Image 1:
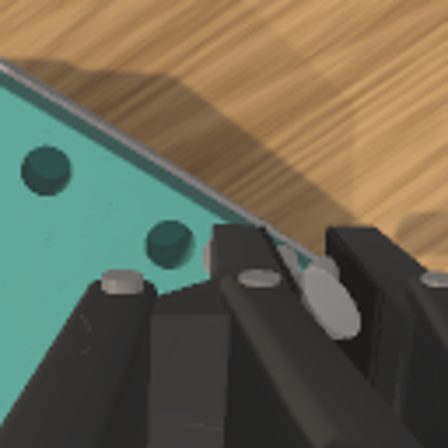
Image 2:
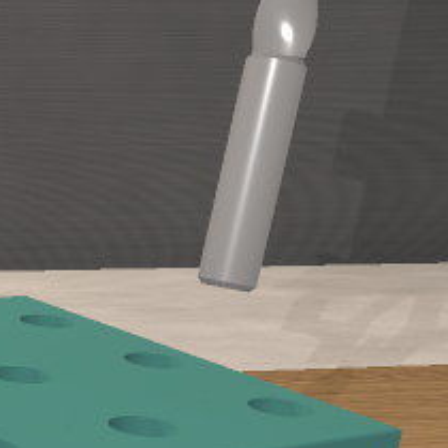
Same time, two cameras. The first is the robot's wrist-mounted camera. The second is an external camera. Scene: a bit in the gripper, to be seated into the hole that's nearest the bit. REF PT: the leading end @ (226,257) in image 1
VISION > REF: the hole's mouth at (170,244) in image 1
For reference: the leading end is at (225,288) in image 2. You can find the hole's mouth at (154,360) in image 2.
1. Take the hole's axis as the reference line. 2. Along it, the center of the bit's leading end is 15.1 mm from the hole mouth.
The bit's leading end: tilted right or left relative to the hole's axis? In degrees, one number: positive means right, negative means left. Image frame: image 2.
-4
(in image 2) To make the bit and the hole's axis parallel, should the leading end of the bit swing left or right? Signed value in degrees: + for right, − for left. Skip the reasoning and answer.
4
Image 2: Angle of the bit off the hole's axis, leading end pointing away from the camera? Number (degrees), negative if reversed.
-10
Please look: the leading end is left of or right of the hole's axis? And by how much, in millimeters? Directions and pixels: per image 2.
Right, 10.8 mm
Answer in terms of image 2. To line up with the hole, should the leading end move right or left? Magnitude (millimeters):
Left, 10.8 mm
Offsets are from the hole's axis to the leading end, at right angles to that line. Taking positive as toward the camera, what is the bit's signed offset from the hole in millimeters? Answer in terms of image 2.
+1.3 mm
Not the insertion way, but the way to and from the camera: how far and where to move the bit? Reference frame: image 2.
1.3 mm farther from the camera
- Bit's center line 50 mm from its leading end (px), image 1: (271,276)
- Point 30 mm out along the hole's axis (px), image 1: (179,281)
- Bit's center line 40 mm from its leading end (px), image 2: (277,58)
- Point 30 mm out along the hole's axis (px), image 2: (177,196)
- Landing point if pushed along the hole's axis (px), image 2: (212,369)
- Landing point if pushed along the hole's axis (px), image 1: (219,240)
